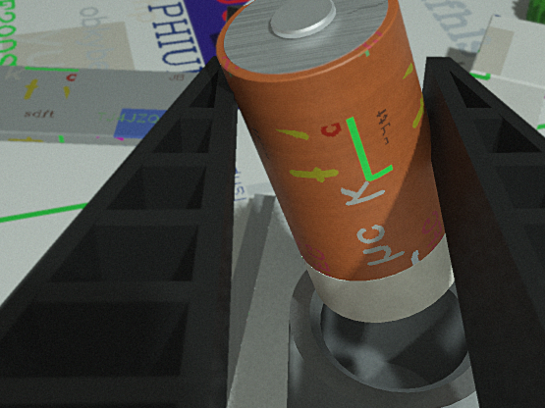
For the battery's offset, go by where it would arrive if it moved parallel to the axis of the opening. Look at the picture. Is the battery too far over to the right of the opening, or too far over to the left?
left
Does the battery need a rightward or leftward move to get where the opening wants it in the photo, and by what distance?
Rightward, 3 mm
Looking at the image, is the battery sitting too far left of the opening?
Yes
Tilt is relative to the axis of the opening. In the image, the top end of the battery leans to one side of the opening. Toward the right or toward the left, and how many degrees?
Toward the left, 17°
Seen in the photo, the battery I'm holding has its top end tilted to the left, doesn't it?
Yes
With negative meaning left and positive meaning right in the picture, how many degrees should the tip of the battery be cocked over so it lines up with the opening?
-17°
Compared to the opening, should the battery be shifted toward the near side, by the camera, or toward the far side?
Toward the near side, 3 mm.
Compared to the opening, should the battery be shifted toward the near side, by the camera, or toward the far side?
Toward the near side, 3 mm.
